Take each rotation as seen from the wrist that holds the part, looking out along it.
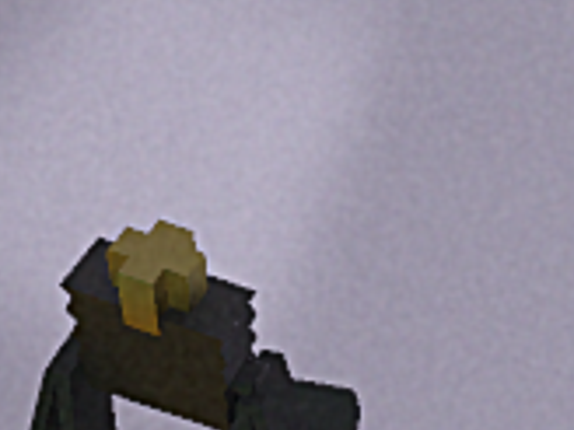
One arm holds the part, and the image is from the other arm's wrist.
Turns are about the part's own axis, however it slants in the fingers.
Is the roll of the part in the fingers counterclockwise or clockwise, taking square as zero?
Counterclockwise

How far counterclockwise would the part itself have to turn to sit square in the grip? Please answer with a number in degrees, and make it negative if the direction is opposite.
-10
